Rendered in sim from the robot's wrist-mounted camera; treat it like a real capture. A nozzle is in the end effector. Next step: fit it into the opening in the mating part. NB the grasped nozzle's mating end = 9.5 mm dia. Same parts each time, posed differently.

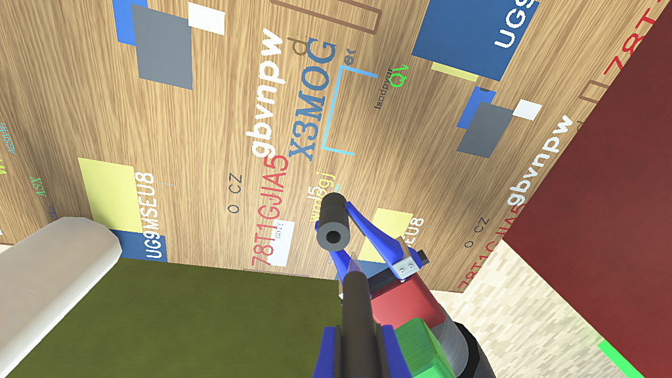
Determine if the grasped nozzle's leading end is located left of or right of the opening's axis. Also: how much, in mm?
Right, 12.4 mm
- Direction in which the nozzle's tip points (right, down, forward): [0.04, -0.23, 0.97]

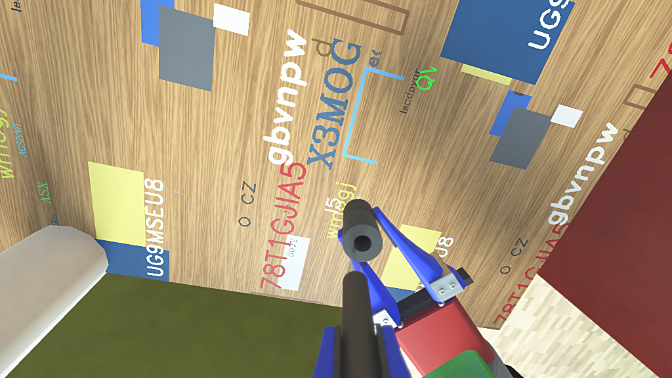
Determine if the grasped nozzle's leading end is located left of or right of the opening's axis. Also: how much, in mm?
Left, 6.0 mm
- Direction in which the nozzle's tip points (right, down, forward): [0.04, -0.23, 0.97]

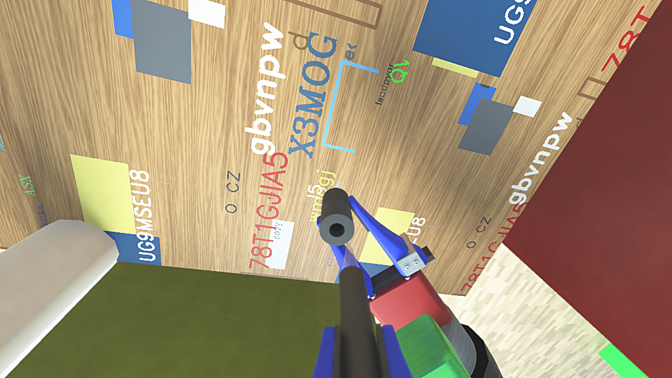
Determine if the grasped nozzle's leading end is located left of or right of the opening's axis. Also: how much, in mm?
Right, 6.5 mm
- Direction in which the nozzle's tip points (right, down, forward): [-0.01, -0.32, 0.95]

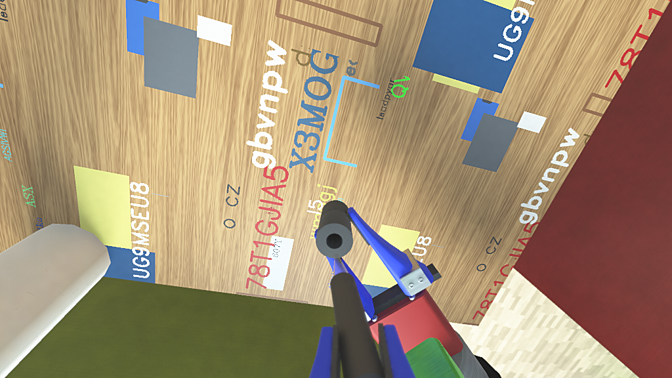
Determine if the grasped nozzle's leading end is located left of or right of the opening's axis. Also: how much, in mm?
Right, 1.4 mm
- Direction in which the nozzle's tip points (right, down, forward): [-0.11, -0.21, 0.97]

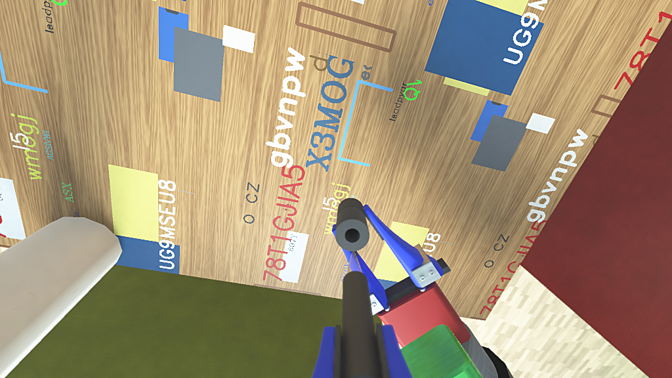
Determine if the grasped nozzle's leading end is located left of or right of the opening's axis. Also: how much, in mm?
0.0 mm
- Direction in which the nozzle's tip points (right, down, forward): [0.04, -0.23, 0.97]

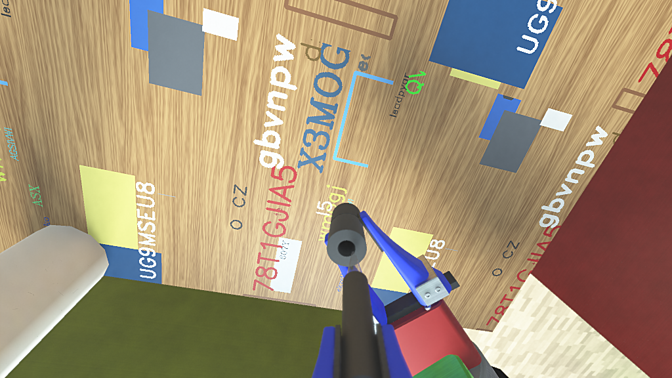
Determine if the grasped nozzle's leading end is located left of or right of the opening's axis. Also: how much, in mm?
Right, 3.9 mm
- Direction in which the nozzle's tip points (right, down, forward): [0.04, -0.23, 0.97]

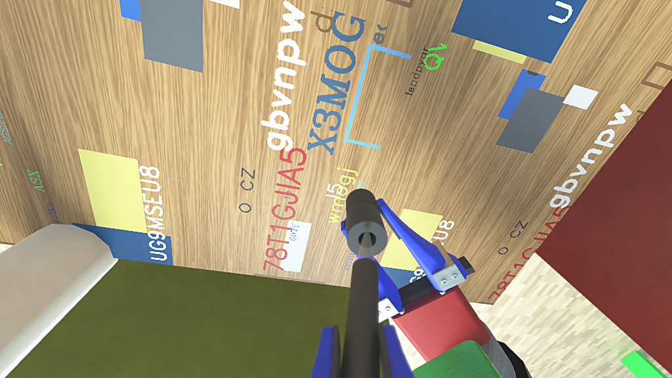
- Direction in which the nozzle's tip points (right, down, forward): [0.14, -0.47, 0.87]

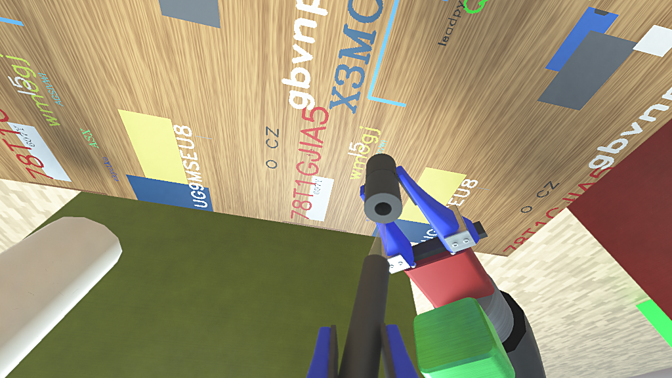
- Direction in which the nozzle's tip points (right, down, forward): [0.26, -0.55, 0.79]
